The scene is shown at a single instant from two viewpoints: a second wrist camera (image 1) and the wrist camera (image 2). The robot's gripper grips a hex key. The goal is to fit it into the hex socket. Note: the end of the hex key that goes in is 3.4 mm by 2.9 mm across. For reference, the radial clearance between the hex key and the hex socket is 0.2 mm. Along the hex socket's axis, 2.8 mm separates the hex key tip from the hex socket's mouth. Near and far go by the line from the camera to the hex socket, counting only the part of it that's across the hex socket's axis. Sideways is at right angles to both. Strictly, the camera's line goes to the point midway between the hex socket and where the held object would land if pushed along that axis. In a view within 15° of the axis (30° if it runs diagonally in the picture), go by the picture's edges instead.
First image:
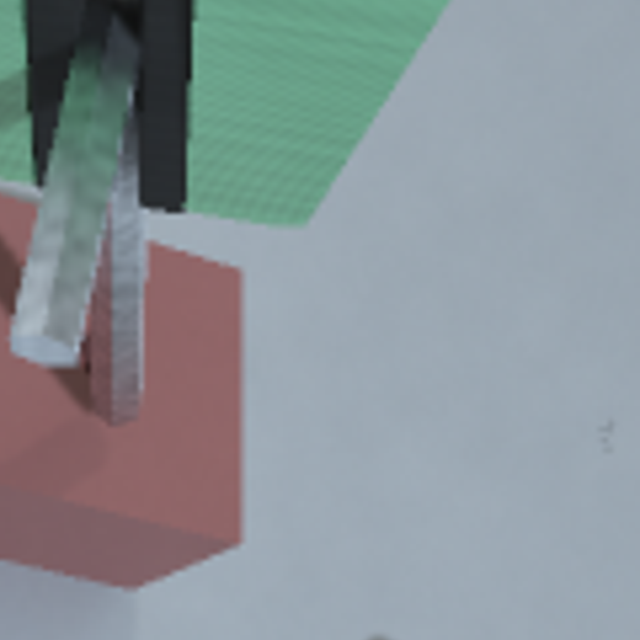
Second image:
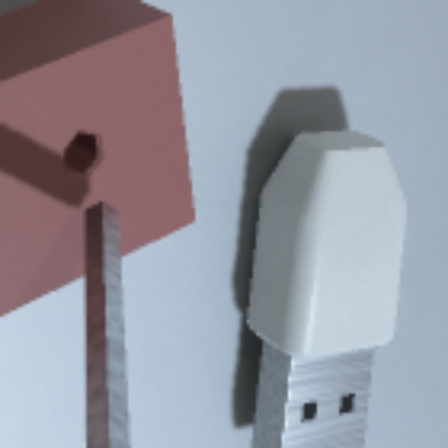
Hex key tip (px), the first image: (117, 404)
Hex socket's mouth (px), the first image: (103, 353)
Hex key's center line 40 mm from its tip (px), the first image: (117, 104)
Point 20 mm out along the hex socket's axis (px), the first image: (291, 250)
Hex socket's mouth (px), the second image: (83, 154)
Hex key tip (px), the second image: (101, 218)
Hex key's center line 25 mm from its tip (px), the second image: (106, 406)
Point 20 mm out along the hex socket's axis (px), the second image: (228, 242)
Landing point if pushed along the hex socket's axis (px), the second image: (83, 206)
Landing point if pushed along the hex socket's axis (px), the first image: (93, 416)
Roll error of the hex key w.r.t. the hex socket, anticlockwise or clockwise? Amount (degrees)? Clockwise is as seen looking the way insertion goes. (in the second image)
Clockwise, 9°
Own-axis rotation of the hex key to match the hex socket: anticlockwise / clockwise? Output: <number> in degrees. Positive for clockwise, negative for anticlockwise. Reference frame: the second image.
-9
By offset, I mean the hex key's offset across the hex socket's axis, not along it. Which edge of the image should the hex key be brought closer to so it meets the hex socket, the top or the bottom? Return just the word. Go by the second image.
top
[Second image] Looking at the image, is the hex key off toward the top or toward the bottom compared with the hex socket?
It's off toward the bottom of the image.
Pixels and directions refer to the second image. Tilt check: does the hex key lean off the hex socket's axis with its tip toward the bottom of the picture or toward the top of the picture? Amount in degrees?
Up, 23°
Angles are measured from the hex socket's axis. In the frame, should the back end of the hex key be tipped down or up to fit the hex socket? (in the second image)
up
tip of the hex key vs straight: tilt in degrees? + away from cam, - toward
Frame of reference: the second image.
+26°
